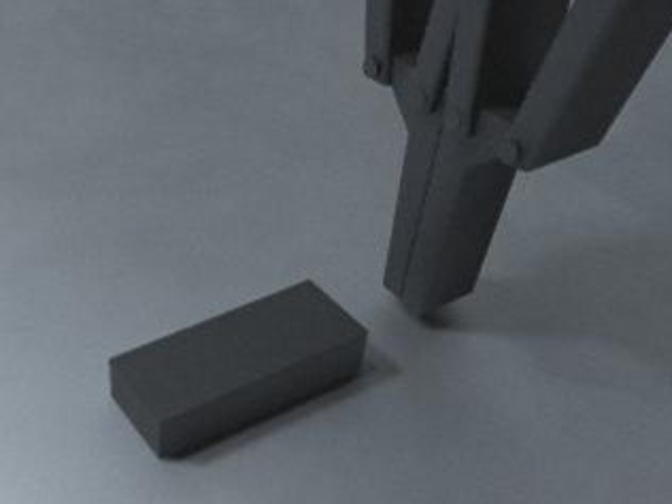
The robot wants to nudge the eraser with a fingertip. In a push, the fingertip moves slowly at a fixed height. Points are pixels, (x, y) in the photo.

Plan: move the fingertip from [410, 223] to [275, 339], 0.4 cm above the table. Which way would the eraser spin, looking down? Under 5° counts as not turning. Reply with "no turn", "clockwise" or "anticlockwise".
no turn
